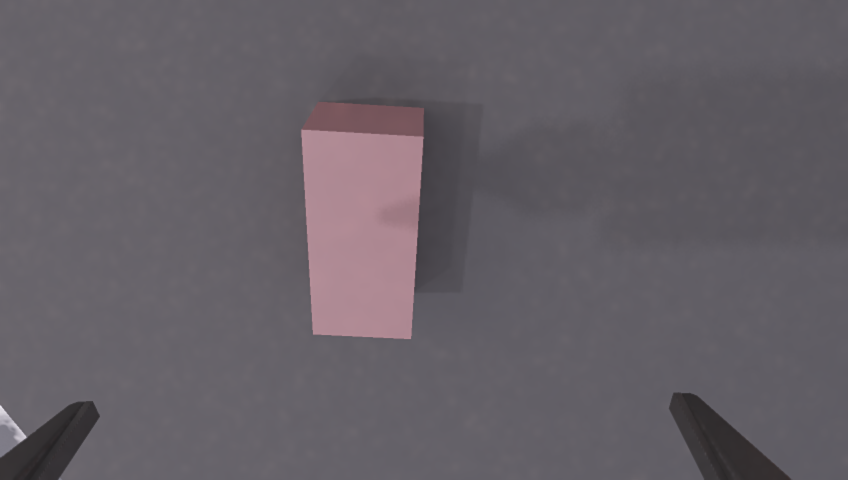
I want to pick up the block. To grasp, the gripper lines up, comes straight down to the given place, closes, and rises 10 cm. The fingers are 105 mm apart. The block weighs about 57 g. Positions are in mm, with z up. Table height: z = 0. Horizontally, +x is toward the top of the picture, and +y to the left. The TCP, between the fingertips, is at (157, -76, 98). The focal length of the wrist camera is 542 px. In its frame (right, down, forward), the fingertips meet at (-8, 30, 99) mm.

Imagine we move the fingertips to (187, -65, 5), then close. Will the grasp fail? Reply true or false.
true
